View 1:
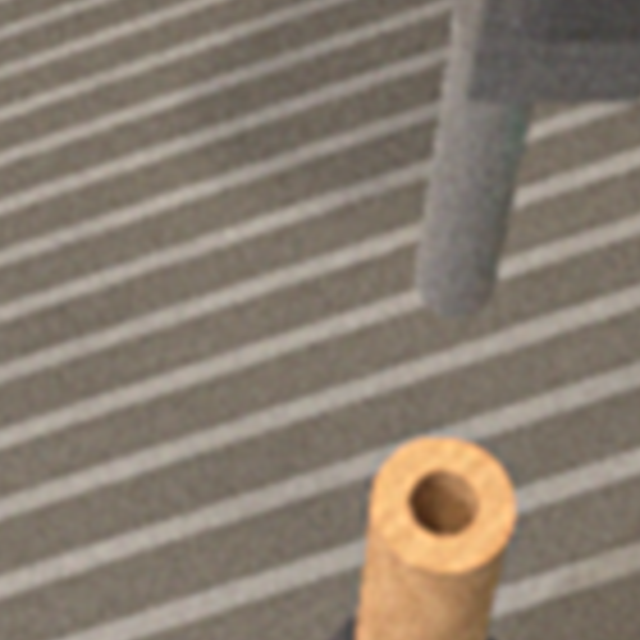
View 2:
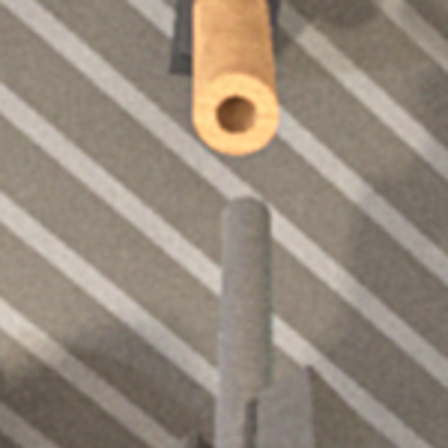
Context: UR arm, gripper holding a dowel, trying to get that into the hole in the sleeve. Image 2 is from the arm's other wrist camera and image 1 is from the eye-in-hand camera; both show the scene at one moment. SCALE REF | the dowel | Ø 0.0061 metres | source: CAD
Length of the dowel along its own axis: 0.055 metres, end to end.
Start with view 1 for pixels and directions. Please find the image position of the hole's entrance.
(443, 503)

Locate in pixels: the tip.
(455, 280)

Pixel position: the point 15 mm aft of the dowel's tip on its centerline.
(473, 182)

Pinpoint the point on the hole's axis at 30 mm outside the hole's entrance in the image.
(472, 337)

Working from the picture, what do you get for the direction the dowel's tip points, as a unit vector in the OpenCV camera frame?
[-0.01, 0.60, 0.80]

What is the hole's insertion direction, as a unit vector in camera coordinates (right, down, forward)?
[0.00, 0.64, 0.77]

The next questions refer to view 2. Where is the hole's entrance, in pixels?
(236, 114)

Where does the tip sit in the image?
(247, 217)

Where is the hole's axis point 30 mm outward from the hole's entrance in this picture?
(241, 215)

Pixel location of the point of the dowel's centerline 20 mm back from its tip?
(246, 306)

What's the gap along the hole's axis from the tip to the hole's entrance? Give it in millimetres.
35.1 mm

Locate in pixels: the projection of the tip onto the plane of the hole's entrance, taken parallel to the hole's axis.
(240, 98)

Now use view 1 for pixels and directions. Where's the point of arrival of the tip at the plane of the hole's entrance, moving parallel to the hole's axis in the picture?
(424, 481)

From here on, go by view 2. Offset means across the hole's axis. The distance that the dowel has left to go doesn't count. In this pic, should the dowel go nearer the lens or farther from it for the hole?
Farther

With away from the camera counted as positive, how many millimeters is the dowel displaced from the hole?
-2.5 mm

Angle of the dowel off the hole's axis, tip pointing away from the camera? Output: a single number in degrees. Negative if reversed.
-2

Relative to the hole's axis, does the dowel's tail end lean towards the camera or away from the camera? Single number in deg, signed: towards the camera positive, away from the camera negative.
-2

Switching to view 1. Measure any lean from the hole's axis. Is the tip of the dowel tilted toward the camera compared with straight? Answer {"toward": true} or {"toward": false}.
{"toward": false}

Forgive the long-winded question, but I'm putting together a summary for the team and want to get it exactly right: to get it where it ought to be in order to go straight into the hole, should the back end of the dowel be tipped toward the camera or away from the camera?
Away
